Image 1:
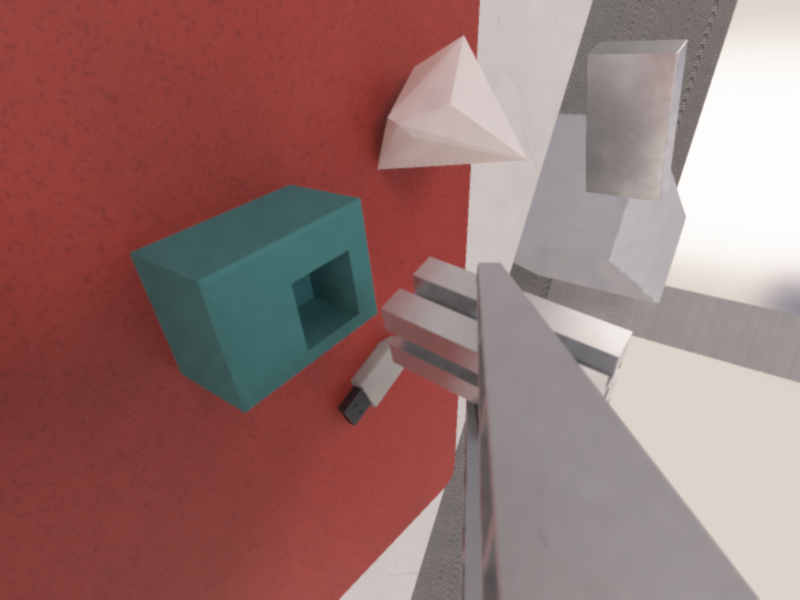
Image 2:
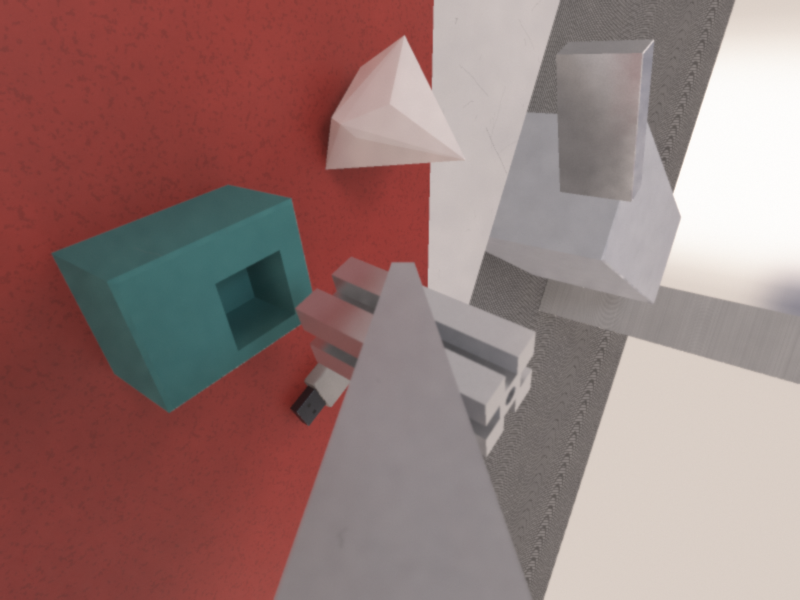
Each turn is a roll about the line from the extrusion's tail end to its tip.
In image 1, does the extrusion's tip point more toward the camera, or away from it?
away
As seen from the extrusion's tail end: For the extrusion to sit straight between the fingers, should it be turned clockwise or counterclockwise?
clockwise
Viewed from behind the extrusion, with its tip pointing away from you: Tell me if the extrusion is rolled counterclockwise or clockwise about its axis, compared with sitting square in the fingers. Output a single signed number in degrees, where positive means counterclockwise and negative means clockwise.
+12
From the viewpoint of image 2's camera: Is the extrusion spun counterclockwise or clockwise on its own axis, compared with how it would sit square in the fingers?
counterclockwise
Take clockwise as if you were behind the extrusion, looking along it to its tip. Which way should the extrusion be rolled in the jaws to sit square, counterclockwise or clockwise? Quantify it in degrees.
clockwise, 12°
